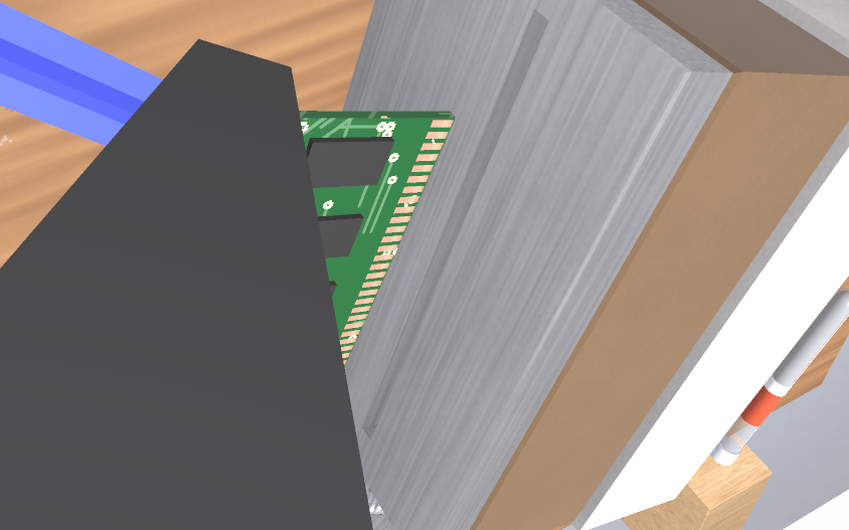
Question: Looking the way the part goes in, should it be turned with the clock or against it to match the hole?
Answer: Against it

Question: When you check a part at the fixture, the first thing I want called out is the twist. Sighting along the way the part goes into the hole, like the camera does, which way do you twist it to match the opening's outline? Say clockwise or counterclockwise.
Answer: counterclockwise

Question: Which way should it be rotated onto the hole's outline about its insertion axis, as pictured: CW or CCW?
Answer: CCW

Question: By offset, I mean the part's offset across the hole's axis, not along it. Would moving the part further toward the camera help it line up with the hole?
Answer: Yes

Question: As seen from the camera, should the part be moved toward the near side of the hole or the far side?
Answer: near

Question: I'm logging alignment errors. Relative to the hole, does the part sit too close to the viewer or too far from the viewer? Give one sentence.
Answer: It sits too far from the viewer.

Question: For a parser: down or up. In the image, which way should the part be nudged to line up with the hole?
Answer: up
